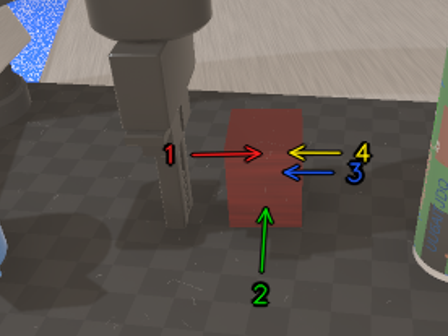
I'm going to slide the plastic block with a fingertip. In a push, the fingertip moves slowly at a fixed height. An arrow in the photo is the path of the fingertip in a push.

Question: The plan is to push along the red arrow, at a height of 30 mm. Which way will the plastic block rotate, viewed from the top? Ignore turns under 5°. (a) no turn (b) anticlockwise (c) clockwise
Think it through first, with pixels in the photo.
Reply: The push goes from (192, 155) to (259, 153).
In the photo, it goes mostly right.
The center of mass is at (266, 167).
The push's line passes above the center of mass.
Pushing right, above the center of mass, turns it clockwise.
Answer: c
